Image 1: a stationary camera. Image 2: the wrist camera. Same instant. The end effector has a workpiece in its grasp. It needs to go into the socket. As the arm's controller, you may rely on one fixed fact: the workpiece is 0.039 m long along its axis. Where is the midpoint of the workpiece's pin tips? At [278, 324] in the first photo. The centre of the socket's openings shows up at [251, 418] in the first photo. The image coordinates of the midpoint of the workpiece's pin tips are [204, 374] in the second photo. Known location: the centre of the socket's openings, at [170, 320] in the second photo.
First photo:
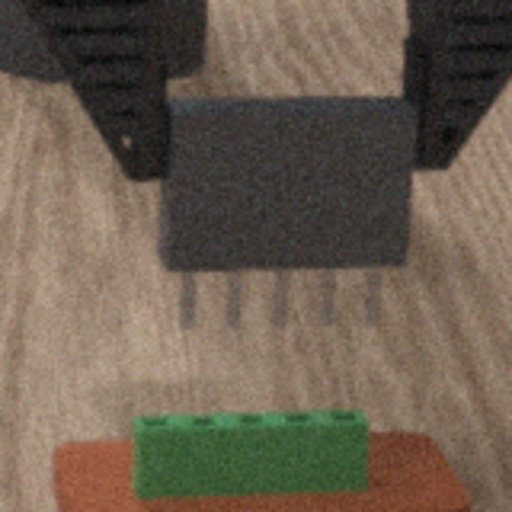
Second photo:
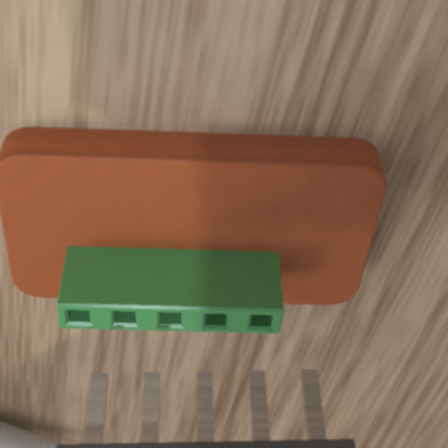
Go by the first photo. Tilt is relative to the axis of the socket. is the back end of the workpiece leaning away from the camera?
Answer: no
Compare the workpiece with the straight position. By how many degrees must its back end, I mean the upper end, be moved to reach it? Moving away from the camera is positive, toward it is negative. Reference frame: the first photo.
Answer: +2.9°
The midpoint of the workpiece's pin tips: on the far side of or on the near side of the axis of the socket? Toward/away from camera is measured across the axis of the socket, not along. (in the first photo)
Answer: Far side
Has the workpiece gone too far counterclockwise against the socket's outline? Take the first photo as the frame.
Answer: Yes
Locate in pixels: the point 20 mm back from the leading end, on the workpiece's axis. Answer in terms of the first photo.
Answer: [284, 212]
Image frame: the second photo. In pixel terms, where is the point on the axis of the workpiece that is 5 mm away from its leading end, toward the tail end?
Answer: [205, 408]
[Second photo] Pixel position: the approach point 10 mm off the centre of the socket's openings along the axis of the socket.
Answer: [168, 375]
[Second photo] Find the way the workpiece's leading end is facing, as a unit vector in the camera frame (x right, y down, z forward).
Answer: [-0.02, -0.63, 0.77]
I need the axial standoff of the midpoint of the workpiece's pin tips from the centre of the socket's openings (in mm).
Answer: 14.0
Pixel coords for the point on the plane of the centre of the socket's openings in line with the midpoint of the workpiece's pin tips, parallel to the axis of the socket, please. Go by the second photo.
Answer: [204, 295]
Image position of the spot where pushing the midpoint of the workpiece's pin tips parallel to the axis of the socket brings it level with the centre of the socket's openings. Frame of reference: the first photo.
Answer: [276, 403]
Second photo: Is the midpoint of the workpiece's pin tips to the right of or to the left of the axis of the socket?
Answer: Right
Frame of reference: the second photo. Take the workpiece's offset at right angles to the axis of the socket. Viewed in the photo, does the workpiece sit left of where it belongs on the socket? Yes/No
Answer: No
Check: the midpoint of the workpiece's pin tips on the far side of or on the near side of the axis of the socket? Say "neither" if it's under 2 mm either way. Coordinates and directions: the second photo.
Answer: Near side
